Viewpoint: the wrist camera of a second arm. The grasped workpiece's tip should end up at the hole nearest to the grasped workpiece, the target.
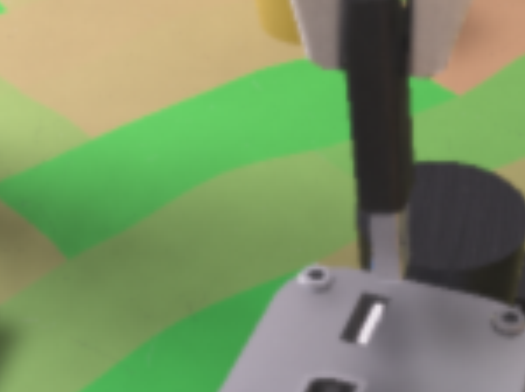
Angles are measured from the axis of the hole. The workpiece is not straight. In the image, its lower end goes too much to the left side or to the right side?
right

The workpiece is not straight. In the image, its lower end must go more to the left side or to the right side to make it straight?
left

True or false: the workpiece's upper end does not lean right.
true

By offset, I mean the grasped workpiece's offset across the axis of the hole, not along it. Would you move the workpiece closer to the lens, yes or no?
Yes

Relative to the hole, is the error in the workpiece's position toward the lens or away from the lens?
Away from the lens

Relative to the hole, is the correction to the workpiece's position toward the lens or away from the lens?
Toward the lens

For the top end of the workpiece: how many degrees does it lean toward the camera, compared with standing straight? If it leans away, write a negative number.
-18.5°

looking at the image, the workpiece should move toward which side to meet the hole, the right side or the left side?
the left side

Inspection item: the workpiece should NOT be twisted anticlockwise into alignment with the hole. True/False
True

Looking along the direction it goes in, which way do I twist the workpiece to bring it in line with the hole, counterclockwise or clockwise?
Twist it 9.9° clockwise.
